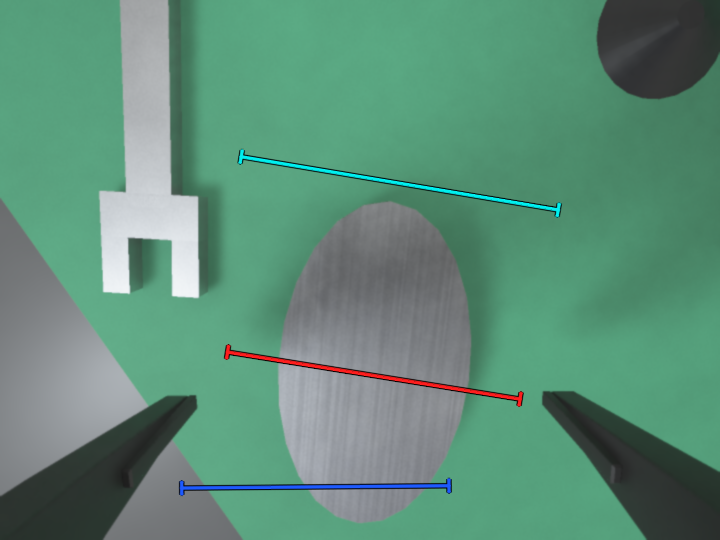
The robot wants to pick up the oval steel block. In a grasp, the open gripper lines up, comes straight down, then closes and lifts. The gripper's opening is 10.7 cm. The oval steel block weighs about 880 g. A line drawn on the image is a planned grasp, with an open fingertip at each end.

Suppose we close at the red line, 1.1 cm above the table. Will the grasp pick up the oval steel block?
Yes.
